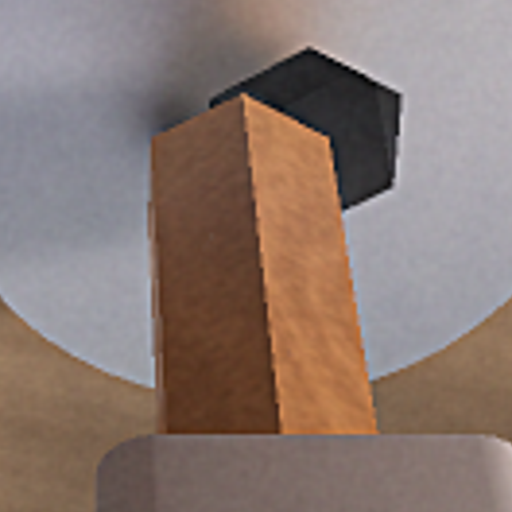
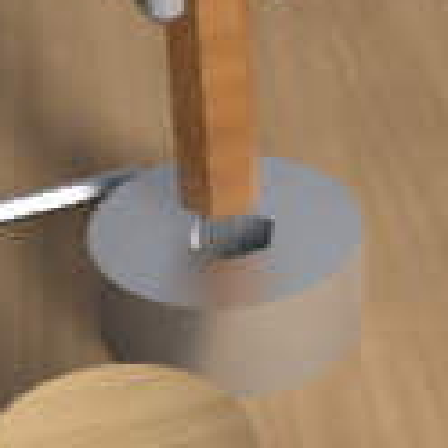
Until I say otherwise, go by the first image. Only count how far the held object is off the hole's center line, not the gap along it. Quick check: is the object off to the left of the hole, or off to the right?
It's off to the left.
